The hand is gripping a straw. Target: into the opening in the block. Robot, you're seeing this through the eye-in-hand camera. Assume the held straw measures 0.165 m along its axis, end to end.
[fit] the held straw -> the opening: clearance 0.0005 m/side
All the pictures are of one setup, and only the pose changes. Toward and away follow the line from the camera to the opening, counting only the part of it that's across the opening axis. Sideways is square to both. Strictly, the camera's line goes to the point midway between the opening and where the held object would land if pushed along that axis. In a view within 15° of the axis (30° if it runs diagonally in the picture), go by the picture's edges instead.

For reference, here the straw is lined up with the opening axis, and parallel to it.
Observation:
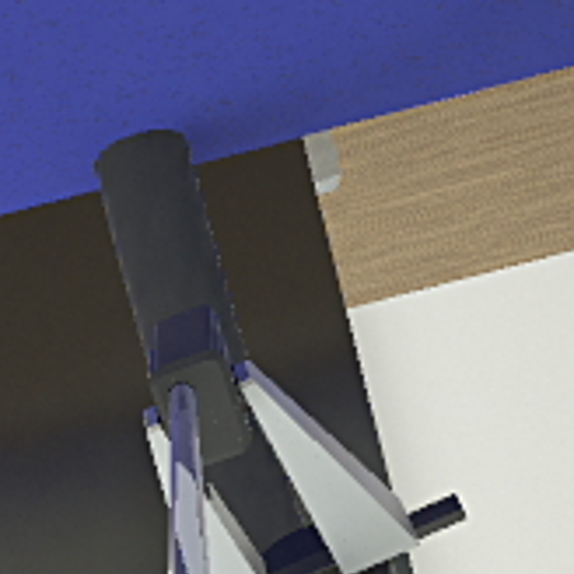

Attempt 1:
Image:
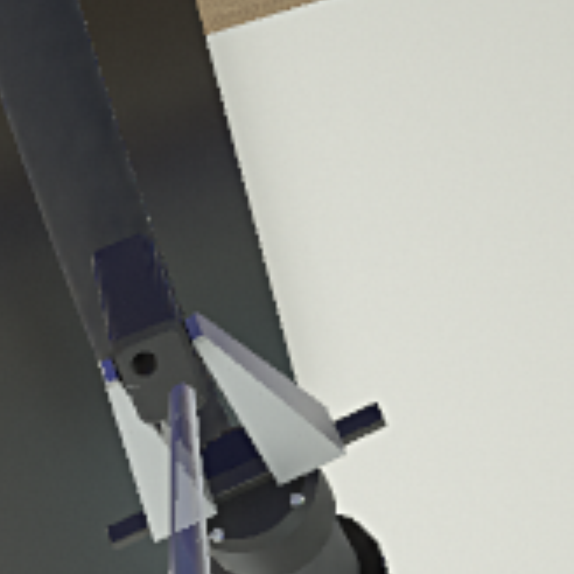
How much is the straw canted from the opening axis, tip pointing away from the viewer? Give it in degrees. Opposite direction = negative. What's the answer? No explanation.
16

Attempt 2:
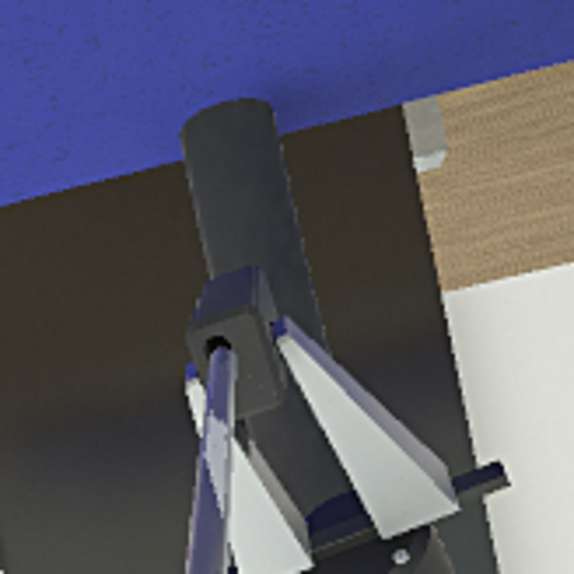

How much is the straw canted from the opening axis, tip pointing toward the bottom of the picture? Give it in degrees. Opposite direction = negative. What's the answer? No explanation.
-3

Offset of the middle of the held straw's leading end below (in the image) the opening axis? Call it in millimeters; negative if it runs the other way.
-0.3

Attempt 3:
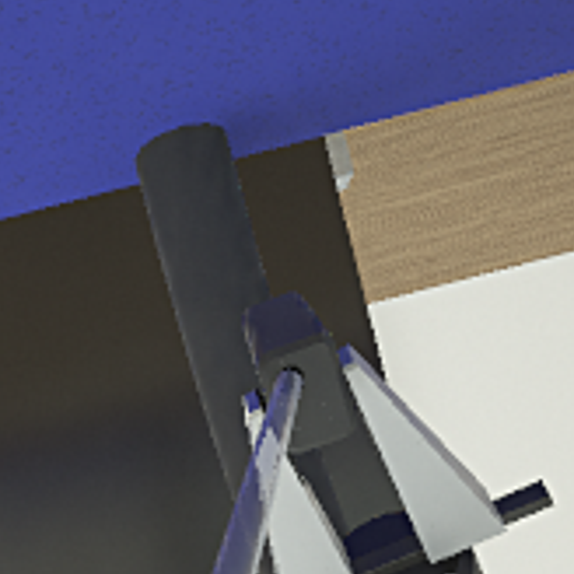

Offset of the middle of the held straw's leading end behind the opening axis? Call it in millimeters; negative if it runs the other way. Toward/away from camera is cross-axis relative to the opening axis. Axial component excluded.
-1.2

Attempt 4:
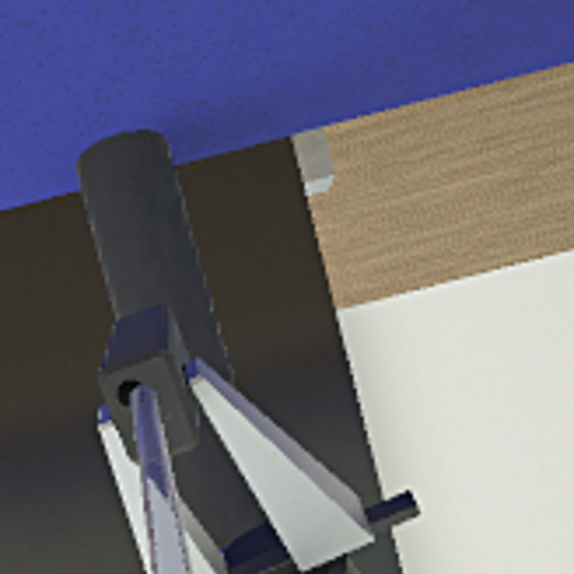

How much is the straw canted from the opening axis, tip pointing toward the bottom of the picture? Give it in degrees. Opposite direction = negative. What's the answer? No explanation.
0

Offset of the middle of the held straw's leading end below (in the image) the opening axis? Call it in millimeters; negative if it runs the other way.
-0.2

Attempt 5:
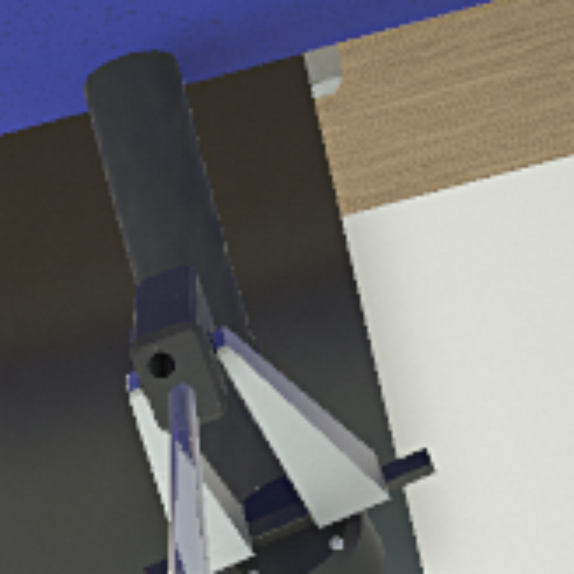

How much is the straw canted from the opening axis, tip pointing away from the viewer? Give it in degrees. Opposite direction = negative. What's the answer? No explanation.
5

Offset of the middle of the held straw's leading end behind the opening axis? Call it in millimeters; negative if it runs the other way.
2.8

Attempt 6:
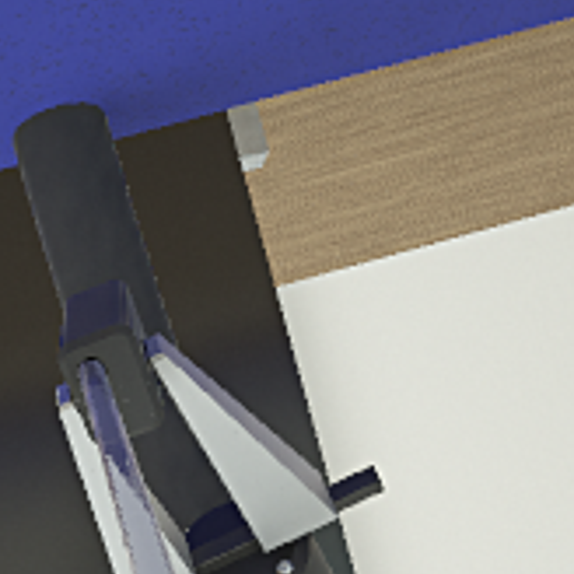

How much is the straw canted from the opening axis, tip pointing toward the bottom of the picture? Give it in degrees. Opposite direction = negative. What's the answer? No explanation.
-2

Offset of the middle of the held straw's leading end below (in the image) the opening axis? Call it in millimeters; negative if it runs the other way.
0.0

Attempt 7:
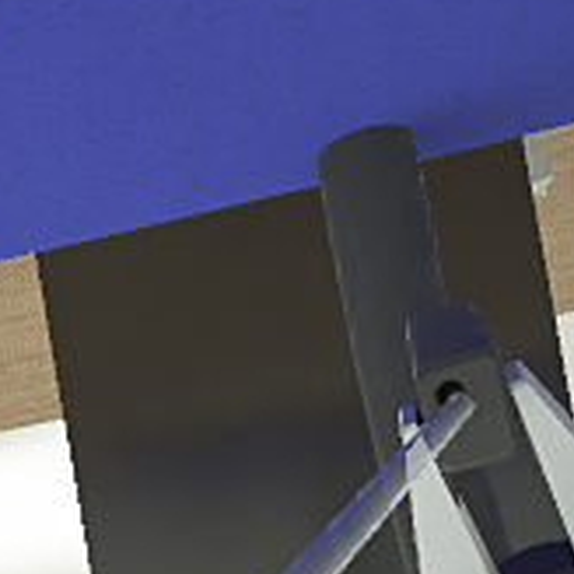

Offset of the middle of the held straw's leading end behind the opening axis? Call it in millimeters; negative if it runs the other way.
2.7
